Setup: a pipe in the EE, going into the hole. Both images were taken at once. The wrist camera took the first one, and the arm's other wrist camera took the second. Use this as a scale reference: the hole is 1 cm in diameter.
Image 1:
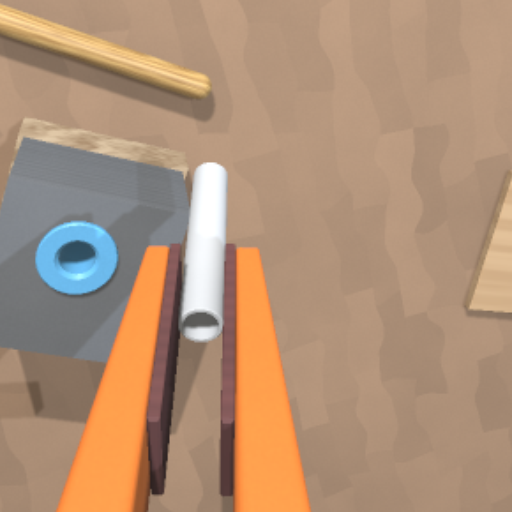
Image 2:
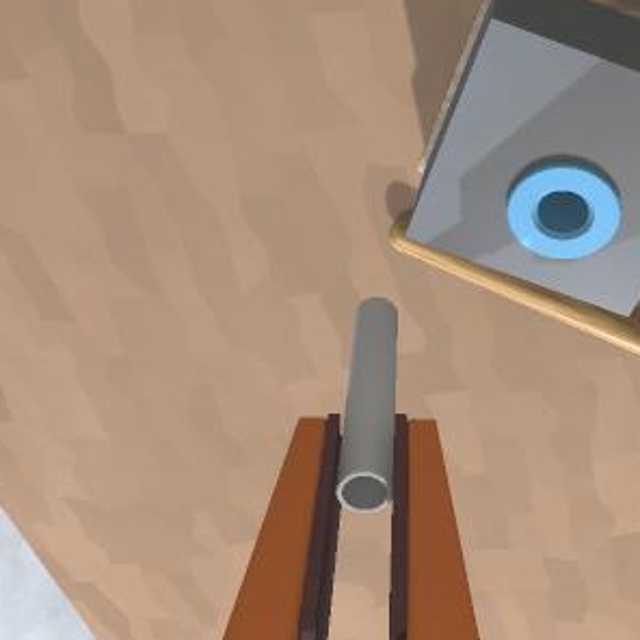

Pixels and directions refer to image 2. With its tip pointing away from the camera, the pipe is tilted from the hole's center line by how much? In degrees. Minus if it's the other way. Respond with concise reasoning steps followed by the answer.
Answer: If it were straight, the pipe would be seen about 43° from end-on
It's seen about 33° from end-on
Its back end leans 43 - 33 = 10° towards the camera, so its tip points away from the camera
=> 10
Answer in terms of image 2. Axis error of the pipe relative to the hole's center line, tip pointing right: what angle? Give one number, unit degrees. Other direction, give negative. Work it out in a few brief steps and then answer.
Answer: Tip at (376, 314)
30 mm back along its center line: (370, 408)
If it were straight, that would be at (343, 424)
The difference has a component of 24.8 px right
At about 5.6 px/mm, that's 24.8 / 5.6 = 4.4 mm
Its back end leans asin(4.4 / 30) = 8° that way, so its tip points left
=> -8
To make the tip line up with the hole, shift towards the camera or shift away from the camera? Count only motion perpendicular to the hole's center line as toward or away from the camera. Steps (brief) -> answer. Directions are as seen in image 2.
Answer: Image 2: tip at (376, 314), hole at (562, 214)
Image 1: tip at (210, 176), hole at (77, 260)
Let g be the gap along the axis, d the offset away from image 2's camera, and s the offset to the right in image 2
s ≈ -33.1 mm
In image 2 it looks 22.0 mm out along the axis: 0.56 g + 0.82 d + 0.15 s = 22.0
In image 1 it looks -22.3 mm out along the axis: 0.53 g - 0.84 d + 0.05 s = -22.3
Solving: g = 6.3 mm, d = 28.6 mm
=> Towards
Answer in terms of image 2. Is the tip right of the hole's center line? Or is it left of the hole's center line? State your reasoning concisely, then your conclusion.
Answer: Tip at (376, 314), hole at (562, 214)
Gap along the axis ≈ 6.6 mm
Pushed straight in, it lands at (382, 294)
Its miss has a component of 162.4 px left
Scale that way ≈ 4.91 px/mm
Offset = 162.4 / 4.91 = 33.1 mm
=> Left
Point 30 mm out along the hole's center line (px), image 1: (68, 333)
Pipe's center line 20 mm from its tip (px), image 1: (207, 226)
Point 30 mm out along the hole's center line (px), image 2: (560, 317)
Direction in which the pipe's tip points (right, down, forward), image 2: [0.01, -0.41, 0.91]
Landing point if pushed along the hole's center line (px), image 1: (207, 166)
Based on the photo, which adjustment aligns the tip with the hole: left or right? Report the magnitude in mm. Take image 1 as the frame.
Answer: 36.2 mm left
